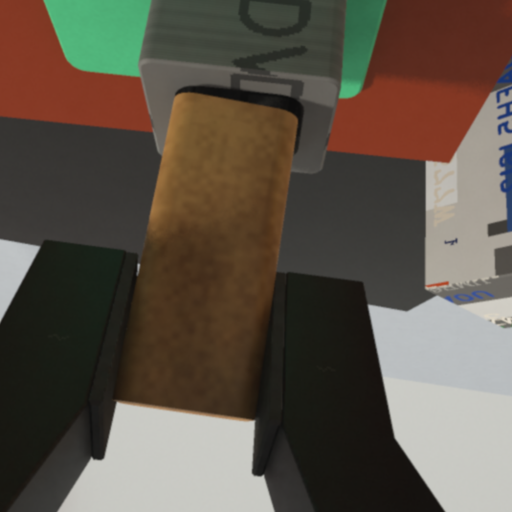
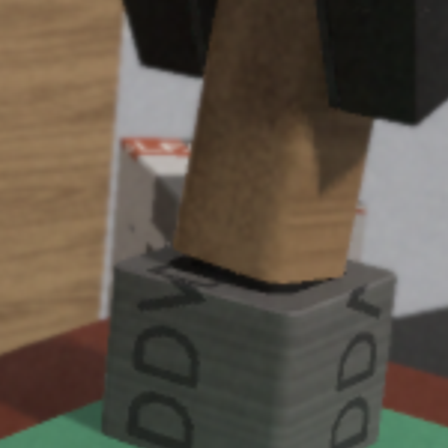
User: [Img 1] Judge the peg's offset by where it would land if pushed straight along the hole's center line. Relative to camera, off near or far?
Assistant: Near

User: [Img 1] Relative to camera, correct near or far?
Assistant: Far

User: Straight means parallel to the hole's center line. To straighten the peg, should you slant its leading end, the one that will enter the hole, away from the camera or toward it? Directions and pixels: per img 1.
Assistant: away

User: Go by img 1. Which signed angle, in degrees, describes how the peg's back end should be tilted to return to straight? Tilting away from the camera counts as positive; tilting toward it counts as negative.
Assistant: -6°

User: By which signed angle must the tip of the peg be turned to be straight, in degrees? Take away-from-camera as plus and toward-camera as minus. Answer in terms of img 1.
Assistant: +6°

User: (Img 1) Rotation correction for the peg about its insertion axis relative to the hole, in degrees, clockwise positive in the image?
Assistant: -5

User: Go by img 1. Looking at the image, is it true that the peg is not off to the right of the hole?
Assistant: Yes

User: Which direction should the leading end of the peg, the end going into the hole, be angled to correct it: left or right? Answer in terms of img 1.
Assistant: left

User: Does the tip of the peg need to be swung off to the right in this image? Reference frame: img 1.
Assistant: No.
